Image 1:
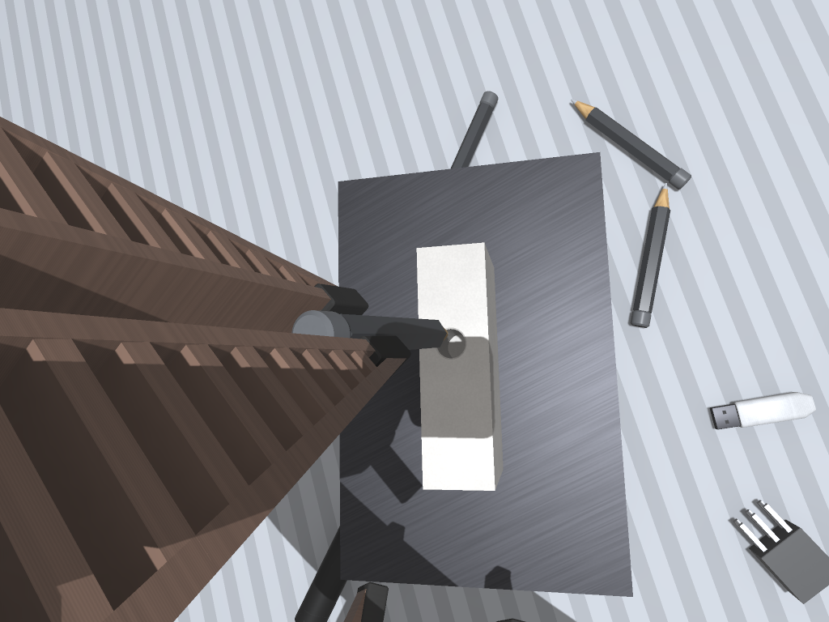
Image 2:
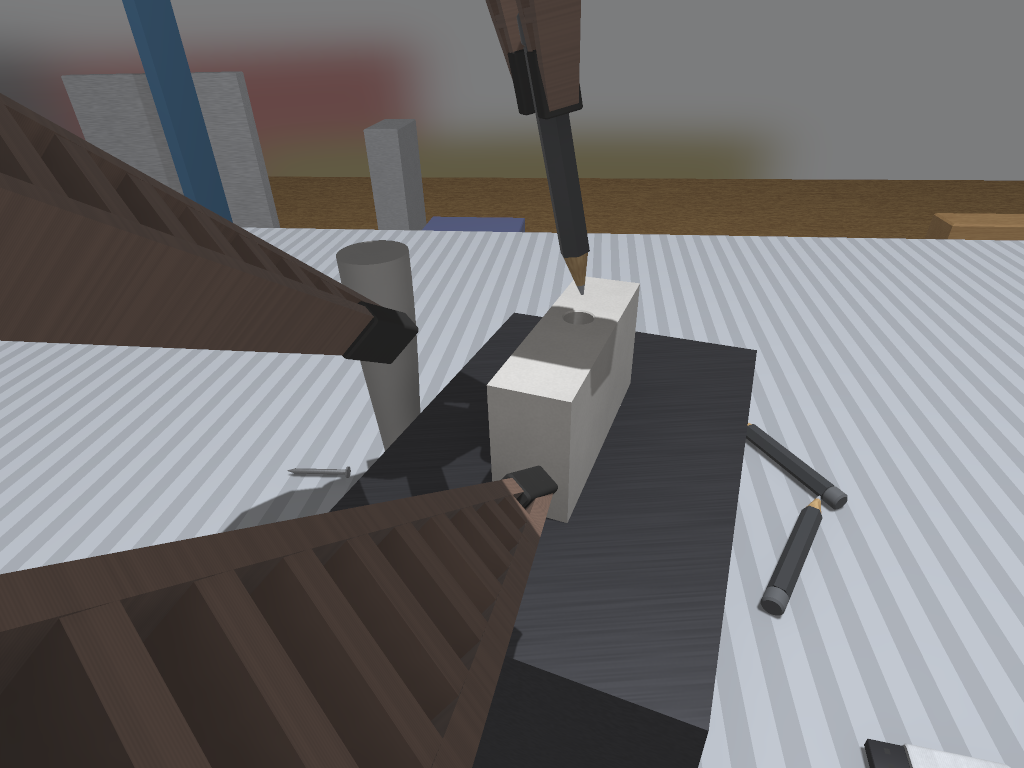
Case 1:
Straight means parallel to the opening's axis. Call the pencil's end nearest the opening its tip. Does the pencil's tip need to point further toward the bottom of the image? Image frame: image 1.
Yes
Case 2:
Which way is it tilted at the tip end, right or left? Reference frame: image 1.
right
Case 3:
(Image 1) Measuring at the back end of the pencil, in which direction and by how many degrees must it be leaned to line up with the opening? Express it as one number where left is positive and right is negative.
-9.8°
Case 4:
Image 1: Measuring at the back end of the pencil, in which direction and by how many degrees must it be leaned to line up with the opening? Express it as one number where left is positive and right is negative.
-9.8°
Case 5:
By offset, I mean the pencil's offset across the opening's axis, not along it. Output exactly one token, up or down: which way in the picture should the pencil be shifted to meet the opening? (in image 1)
down
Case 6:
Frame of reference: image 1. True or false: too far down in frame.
False
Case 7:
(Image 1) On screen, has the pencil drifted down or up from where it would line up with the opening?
Up
